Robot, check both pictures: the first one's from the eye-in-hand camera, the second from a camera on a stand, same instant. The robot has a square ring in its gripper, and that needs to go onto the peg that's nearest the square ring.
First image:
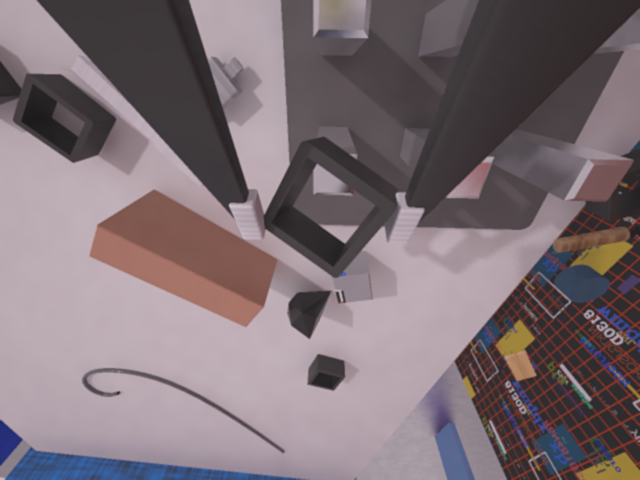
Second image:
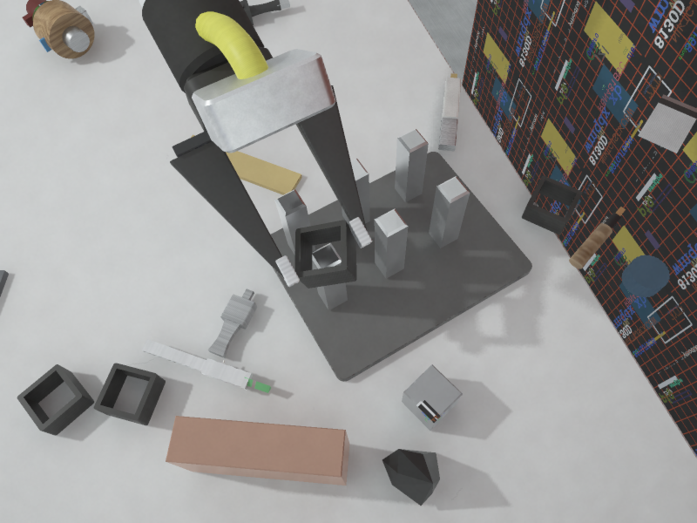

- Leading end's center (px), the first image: [335, 199]
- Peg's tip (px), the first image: [334, 176]
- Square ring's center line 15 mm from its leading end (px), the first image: [322, 215]
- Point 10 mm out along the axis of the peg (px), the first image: [335, 187]
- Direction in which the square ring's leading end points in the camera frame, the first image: [0.30, -0.42, 0.86]
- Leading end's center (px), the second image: [331, 260]
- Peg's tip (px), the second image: [325, 256]
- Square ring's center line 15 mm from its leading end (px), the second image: [321, 249]
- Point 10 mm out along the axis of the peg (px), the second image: [324, 248]
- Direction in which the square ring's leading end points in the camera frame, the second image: [0.33, 0.39, 0.86]
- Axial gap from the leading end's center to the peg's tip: 5 mm
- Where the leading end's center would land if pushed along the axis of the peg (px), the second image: [332, 264]
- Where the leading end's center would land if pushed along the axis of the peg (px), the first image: [335, 194]
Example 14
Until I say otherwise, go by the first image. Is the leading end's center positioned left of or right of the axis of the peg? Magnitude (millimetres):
0 mm
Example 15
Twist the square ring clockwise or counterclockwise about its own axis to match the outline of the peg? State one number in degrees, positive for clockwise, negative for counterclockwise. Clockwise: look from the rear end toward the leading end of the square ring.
-30
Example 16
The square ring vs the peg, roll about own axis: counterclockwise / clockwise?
Clockwise
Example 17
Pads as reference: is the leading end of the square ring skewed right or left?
Right
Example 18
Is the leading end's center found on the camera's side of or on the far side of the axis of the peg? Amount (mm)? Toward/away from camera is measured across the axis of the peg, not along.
Far side, 6 mm
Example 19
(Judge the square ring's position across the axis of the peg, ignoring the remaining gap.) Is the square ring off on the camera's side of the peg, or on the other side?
the other side
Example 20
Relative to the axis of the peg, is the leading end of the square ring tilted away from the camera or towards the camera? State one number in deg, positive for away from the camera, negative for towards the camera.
8
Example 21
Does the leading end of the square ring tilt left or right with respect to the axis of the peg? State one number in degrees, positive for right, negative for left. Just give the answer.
15
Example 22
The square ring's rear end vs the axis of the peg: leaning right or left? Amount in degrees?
Left, 15 deg
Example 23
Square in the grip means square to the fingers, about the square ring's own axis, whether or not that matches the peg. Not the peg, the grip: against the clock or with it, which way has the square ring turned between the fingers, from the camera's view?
with
